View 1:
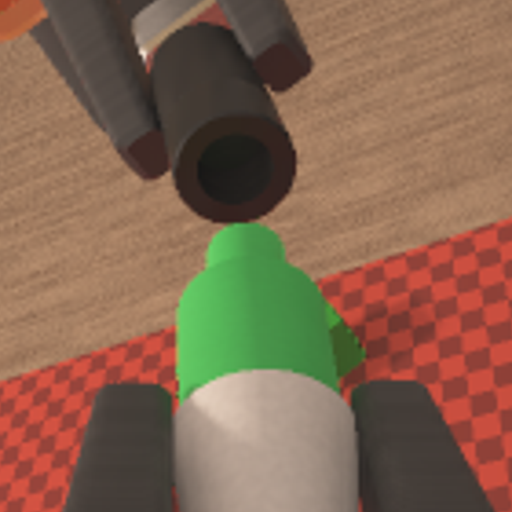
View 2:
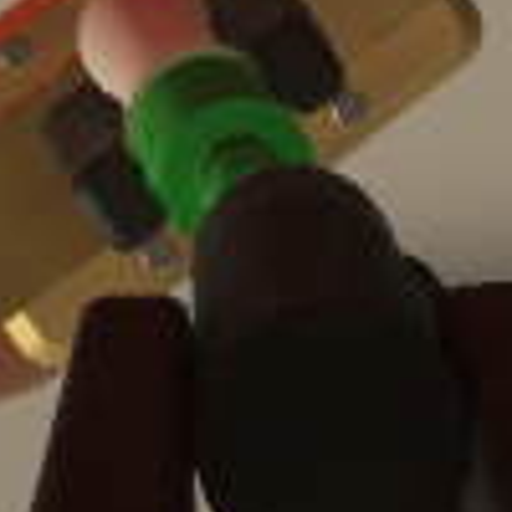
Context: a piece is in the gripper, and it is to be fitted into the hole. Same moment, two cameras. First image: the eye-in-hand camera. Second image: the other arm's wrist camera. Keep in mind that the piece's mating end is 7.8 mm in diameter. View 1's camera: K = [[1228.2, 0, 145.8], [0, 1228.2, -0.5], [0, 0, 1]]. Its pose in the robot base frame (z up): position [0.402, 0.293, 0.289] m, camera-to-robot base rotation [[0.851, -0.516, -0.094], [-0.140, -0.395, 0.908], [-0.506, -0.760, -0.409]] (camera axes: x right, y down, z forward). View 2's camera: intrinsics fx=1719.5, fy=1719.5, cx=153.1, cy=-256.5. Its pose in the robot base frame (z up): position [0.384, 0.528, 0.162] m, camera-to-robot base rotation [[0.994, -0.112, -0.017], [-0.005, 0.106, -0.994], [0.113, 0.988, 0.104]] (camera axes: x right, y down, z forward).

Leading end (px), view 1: (245, 252)
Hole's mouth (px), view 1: (235, 169)
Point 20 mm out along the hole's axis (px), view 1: (264, 256)
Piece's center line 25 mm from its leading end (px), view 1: (263, 446)
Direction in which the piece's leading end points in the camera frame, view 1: [0.02, -0.45, 0.89]
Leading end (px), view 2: (262, 211)
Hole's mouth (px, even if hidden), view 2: (293, 265)
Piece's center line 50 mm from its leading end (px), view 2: (163, 63)
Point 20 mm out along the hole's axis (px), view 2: (278, 195)
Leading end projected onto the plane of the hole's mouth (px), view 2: (273, 280)
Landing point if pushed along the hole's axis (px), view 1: (220, 170)
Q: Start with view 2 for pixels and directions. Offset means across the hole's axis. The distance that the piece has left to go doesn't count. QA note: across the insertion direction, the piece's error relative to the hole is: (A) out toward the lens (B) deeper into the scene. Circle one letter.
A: B
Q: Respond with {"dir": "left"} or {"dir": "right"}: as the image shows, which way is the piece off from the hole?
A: {"dir": "left"}
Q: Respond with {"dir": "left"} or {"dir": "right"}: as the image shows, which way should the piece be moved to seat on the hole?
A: {"dir": "right"}
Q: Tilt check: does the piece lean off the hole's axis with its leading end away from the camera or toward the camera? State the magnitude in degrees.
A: Away, 6.0 deg
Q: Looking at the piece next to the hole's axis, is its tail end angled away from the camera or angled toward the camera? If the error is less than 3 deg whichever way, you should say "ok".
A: Toward
